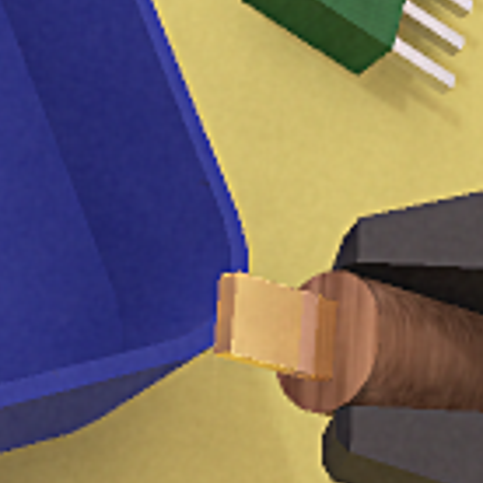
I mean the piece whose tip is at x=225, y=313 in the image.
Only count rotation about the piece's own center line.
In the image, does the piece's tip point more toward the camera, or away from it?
toward
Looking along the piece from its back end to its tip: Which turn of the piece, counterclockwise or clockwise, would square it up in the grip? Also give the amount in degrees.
clockwise, 2°
